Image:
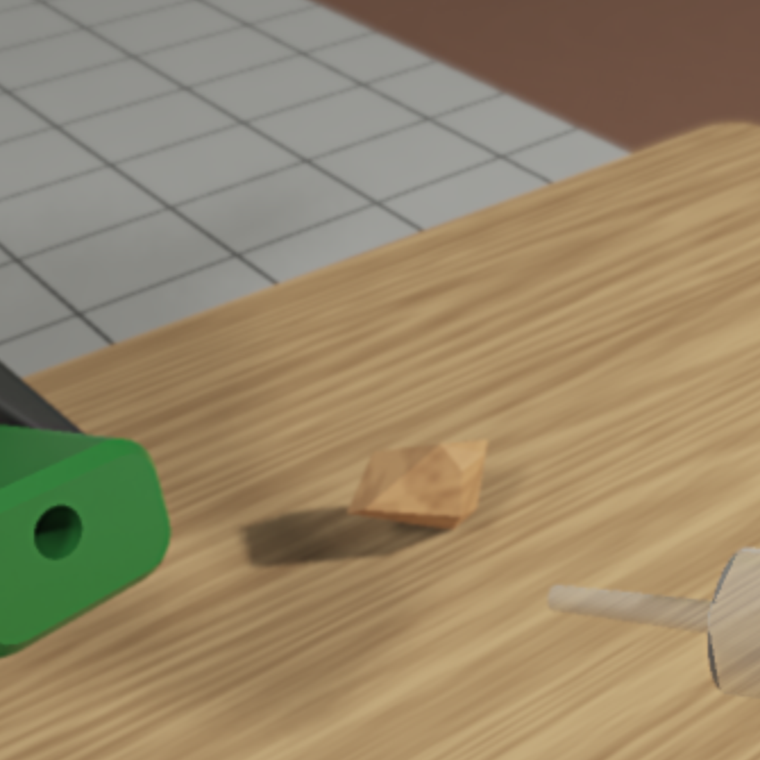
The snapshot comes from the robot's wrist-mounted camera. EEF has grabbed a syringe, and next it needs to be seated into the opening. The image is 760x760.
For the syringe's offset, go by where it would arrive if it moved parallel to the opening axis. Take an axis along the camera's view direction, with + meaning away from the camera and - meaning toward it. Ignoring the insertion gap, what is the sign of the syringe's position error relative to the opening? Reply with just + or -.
+
